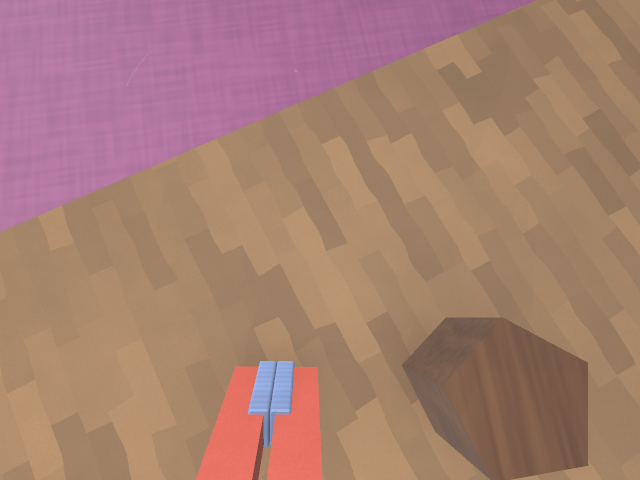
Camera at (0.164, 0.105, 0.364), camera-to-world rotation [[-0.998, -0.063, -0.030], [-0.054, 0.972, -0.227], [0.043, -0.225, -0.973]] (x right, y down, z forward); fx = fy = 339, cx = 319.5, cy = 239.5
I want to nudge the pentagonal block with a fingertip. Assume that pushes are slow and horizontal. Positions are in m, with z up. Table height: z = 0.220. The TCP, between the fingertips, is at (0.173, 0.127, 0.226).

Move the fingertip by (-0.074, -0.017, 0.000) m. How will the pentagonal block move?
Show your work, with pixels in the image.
The push goes from (277, 376) to (468, 340).
In the image, it goes mostly right.
The center of mass is at (484, 385). Projected to the push's height, it's at (465, 378).
The push's line passes above the center of mass.
Pushing right, above the center of mass, turns it clockwise.
Answer: It slides, and turns clockwise by about 25° (seen from above).

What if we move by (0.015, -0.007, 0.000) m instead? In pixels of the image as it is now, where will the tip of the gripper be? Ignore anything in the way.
(238, 354)

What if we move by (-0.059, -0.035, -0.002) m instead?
(427, 292)

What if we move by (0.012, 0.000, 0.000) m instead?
(244, 374)

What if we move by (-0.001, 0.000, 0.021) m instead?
(274, 387)
